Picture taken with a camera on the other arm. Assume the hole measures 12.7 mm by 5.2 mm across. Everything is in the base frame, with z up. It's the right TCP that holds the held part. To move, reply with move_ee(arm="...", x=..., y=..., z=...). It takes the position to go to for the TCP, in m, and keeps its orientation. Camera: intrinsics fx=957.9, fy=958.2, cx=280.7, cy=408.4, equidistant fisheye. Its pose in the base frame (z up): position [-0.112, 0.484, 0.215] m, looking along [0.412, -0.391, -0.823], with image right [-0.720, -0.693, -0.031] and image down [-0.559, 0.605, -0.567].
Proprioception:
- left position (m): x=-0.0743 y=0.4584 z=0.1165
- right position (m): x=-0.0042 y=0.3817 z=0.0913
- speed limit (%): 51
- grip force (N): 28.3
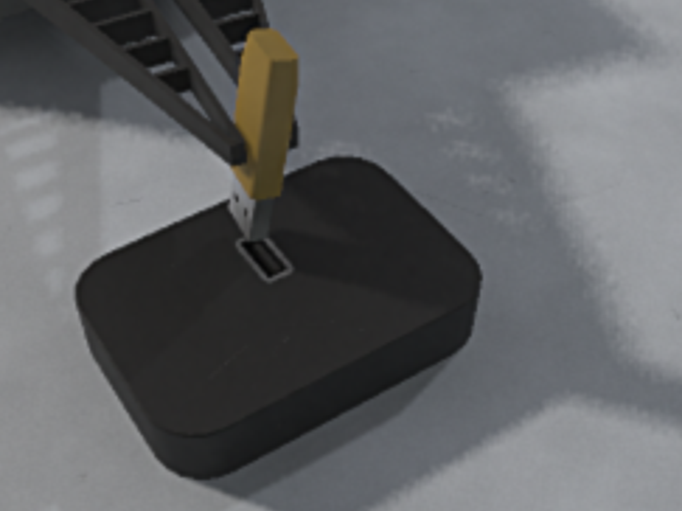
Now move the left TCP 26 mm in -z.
move_ee(arm="left", x=-0.0743, y=0.4584, z=0.0905)
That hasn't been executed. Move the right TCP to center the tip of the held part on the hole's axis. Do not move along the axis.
move_ee(arm="right", x=-0.0102, y=0.3833, z=0.0913)
